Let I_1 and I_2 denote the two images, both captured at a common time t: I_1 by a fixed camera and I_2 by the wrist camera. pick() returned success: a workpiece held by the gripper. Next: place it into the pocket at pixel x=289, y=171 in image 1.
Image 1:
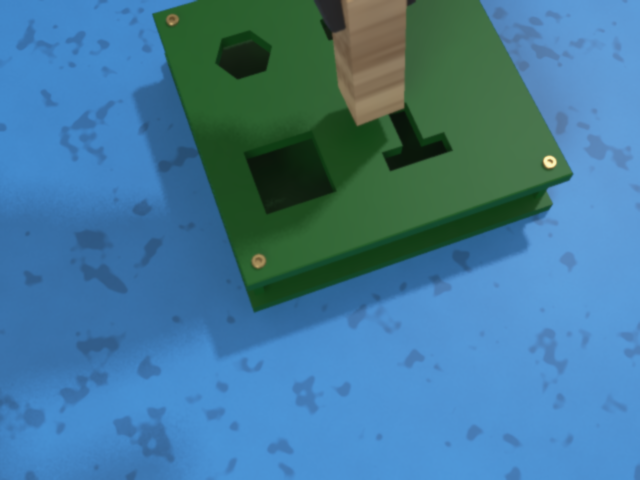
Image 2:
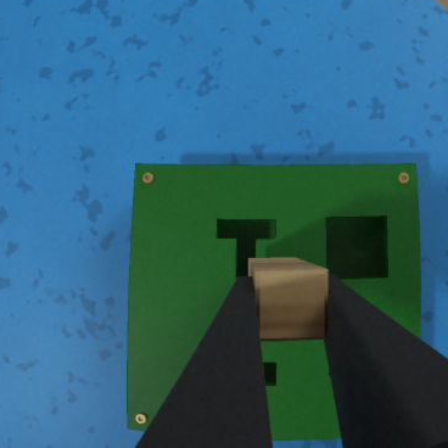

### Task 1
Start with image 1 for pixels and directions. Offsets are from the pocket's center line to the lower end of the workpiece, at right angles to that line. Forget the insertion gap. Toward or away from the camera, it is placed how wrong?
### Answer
Too far away from the camera

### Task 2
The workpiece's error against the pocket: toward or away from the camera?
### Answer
Away

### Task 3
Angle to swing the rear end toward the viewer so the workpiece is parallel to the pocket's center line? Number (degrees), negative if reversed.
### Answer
1

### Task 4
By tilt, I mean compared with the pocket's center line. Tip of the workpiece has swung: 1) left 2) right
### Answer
2

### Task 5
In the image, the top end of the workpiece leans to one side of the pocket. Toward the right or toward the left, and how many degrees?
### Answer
Toward the left, 5°
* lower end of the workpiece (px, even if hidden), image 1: (370, 98)
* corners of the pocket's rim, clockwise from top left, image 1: (243, 152), (311, 130), (336, 191), (266, 214)
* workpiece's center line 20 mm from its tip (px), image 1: (368, 57)
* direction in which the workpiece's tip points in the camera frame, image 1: [0.09, 0.39, 0.92]
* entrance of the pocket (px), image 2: (357, 247)
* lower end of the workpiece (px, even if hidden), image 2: (271, 280)
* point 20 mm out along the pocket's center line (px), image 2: (370, 245)
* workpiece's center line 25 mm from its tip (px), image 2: (278, 289)
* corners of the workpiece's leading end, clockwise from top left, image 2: (250, 260), (291, 259), (291, 299), (251, 300)
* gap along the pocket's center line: 8 mm
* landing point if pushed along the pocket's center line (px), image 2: (271, 279)
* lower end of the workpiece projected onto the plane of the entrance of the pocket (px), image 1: (369, 113)
